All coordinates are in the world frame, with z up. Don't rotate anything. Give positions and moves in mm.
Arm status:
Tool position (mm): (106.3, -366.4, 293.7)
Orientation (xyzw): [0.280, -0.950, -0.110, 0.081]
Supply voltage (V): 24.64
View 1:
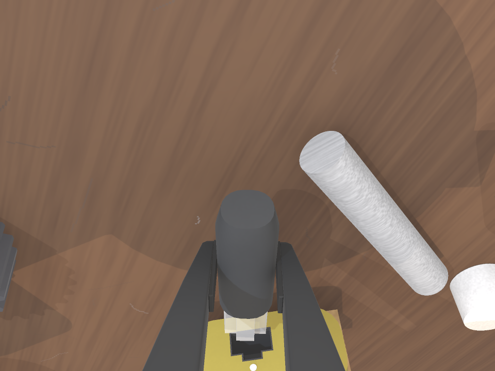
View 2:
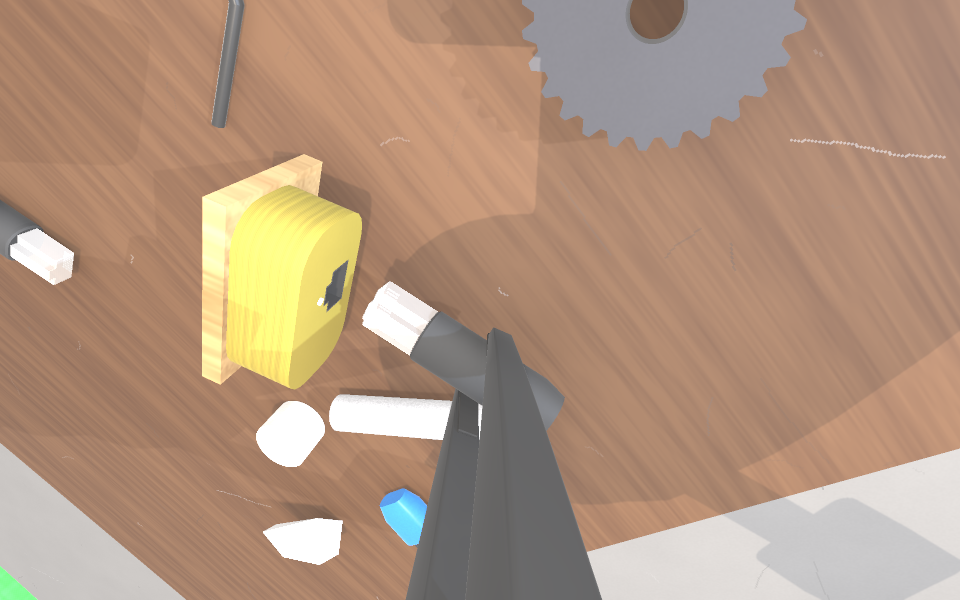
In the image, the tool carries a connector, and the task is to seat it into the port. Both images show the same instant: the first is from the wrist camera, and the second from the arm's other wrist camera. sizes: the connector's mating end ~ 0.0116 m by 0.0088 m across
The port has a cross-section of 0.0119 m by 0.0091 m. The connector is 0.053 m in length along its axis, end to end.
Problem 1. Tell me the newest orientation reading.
[0.280, -0.950, -0.110, 0.081]
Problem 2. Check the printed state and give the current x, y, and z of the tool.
(106.3, -366.4, 293.7)
